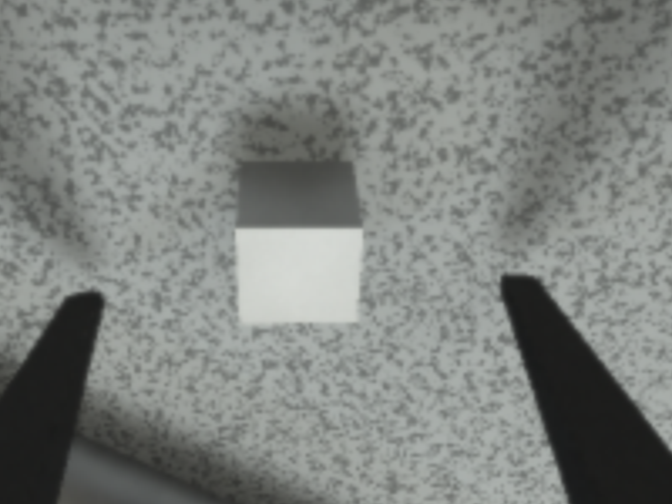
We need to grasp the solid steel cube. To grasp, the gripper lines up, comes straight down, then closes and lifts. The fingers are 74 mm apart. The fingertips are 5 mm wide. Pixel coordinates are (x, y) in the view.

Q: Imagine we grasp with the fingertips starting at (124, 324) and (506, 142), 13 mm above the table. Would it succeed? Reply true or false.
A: true
